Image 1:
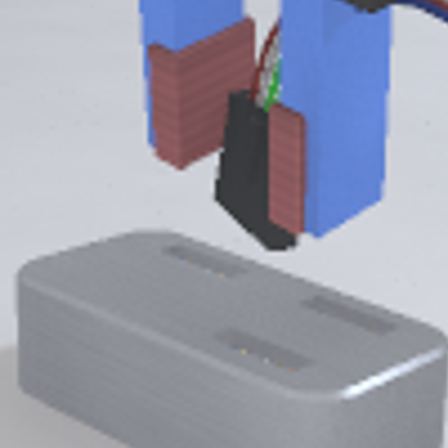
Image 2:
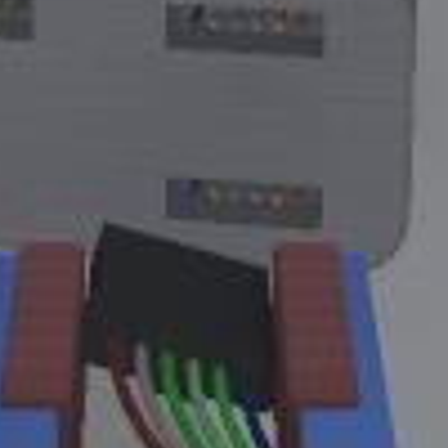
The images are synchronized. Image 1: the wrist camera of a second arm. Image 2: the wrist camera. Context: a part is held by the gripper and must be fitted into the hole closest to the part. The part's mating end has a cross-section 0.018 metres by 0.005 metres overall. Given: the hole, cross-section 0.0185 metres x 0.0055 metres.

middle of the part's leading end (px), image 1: (253, 224)
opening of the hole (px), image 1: (261, 349)
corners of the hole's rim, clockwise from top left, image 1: (207, 336), (231, 327), (317, 362), (293, 372)
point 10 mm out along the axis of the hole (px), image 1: (263, 289)
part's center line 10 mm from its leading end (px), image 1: (263, 165)
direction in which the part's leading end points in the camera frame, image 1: [-0.16, 0.88, 0.45]
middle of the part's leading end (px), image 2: (179, 264)
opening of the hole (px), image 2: (242, 203)
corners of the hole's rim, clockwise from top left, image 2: (165, 175), (322, 187), (321, 231), (165, 218)
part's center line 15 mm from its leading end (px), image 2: (179, 342)
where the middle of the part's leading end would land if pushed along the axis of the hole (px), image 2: (206, 186)
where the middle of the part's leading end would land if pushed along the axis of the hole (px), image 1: (248, 337)
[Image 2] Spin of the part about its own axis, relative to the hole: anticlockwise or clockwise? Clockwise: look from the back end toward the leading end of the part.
clockwise
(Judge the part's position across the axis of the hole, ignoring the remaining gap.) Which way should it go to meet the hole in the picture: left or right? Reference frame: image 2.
Right
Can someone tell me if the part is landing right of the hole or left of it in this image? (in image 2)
It's landing left of it.
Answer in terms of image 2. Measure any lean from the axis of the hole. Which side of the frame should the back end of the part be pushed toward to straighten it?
Left
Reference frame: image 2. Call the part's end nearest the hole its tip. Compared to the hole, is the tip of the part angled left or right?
Left.
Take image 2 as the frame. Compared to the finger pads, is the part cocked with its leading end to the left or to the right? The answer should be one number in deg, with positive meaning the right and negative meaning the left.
0.0
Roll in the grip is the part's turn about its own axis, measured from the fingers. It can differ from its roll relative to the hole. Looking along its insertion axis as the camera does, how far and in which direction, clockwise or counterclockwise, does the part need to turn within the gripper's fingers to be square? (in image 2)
It needs to turn 17.3° counterclockwise in the fingers.
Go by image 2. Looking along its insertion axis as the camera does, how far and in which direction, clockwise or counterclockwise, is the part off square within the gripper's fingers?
It's 17.3° clockwise off square in the fingers.
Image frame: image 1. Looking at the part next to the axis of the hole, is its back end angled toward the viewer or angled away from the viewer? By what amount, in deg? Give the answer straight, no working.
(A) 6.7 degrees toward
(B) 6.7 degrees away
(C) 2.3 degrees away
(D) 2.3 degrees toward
A
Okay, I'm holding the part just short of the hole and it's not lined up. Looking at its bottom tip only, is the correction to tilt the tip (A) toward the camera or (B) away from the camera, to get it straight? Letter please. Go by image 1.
A
